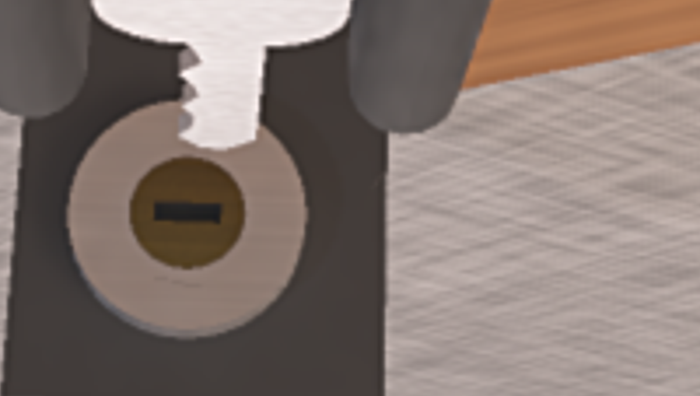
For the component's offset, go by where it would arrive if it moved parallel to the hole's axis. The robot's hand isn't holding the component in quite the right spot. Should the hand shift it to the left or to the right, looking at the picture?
It should shift it to the left.
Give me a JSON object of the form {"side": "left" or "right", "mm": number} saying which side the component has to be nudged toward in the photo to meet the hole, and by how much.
{"side": "left", "mm": 2.5}
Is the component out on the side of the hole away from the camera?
No
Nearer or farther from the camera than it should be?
nearer
